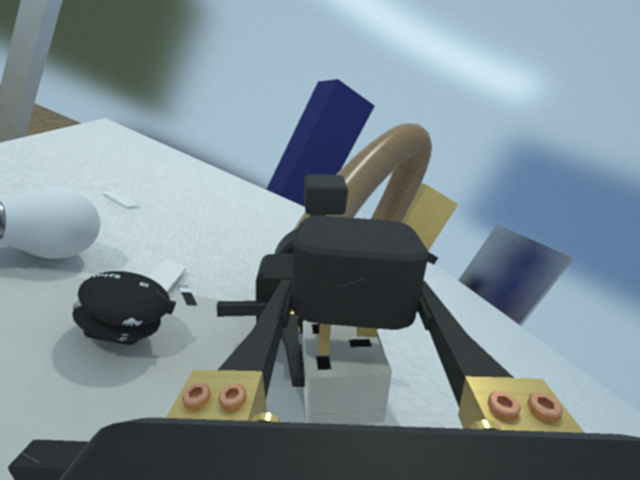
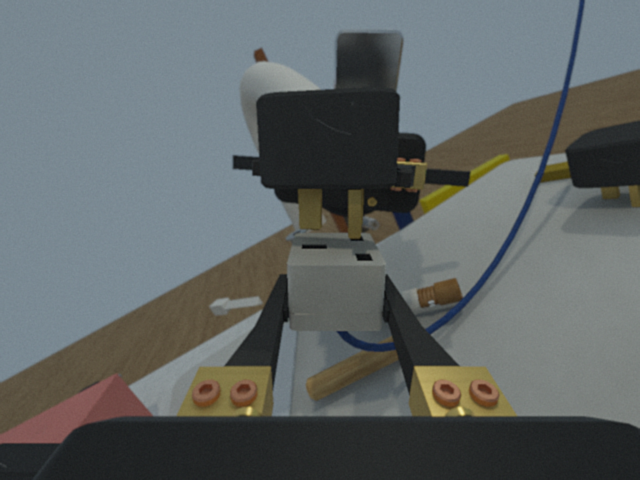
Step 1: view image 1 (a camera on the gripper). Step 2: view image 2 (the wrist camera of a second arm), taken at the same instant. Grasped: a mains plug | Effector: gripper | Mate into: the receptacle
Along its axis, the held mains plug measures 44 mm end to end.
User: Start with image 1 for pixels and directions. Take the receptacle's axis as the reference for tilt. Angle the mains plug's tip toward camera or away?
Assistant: toward

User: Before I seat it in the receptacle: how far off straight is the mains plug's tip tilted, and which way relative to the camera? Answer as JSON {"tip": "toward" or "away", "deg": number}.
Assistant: {"tip": "away", "deg": 3}

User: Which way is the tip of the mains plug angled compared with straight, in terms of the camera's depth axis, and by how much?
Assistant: Away from the camera, 3°

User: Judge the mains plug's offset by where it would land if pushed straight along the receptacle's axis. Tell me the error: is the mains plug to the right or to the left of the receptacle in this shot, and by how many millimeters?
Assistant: To the right, 1.7 millimeters

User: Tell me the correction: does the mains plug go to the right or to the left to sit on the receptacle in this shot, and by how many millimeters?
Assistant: To the left, 1.7 millimeters

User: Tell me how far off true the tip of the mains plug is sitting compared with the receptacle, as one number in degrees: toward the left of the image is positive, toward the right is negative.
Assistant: 2°

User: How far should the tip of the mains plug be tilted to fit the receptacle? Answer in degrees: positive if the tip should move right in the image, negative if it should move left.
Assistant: +2°

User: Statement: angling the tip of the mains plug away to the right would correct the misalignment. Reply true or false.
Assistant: true

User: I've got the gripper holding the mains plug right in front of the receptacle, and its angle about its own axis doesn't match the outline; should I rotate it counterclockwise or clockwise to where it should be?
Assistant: Rotate it 9° counterclockwise.

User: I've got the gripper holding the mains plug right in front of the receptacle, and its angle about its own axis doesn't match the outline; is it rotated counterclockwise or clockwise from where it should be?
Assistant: It's rotated 9° clockwise from where it should be.

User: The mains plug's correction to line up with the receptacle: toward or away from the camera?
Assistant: Away

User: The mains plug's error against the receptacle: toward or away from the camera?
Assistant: Toward
